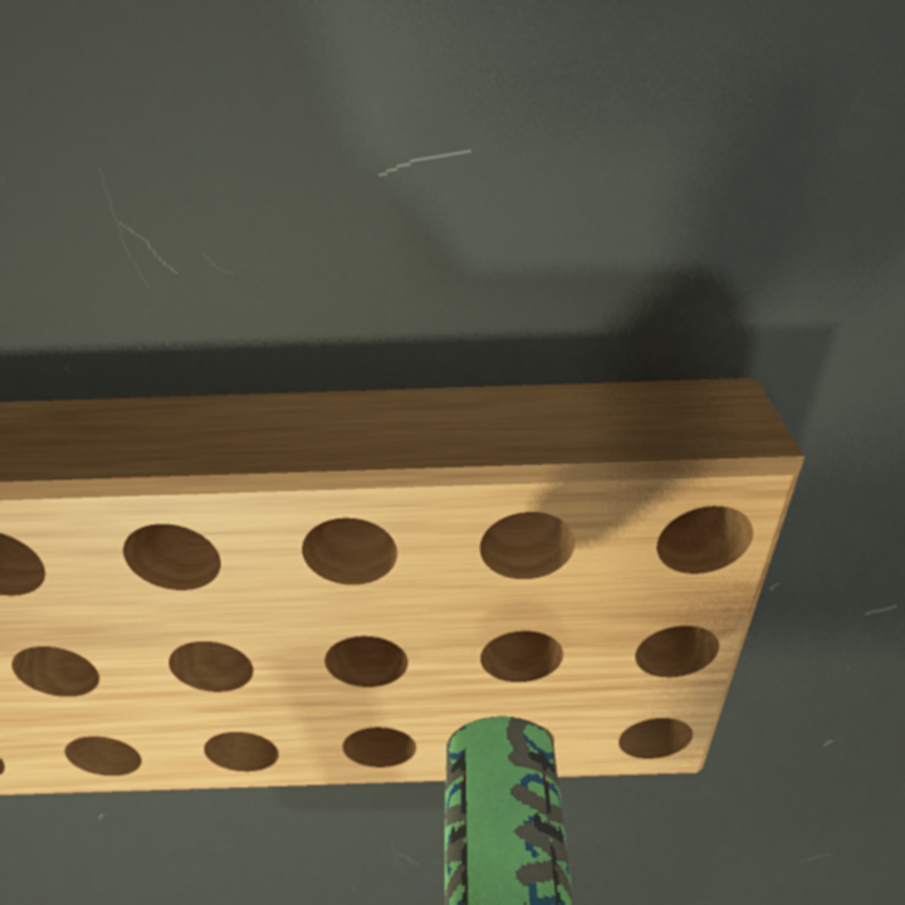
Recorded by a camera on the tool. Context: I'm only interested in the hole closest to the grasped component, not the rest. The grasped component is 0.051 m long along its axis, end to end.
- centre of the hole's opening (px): (527, 546)
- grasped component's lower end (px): (499, 746)
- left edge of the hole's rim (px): (479, 551)
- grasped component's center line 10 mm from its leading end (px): (503, 820)
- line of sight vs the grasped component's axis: 57 degrees
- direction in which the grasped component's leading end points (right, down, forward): [0.00, -0.59, 0.81]

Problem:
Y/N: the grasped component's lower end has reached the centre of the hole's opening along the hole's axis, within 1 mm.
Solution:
no
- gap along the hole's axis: 30.4 mm
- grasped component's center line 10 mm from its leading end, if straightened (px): (505, 821)
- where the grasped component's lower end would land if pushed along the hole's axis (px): (487, 575)

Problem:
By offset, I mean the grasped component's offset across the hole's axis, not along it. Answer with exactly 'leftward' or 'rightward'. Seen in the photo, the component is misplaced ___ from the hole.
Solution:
leftward

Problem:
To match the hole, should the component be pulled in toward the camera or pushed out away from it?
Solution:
Pulled in

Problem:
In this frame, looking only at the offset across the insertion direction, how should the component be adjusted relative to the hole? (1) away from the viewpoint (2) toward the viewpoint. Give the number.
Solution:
2

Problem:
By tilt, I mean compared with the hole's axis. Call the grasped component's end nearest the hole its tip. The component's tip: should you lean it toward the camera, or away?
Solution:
toward

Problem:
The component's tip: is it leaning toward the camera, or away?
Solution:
away
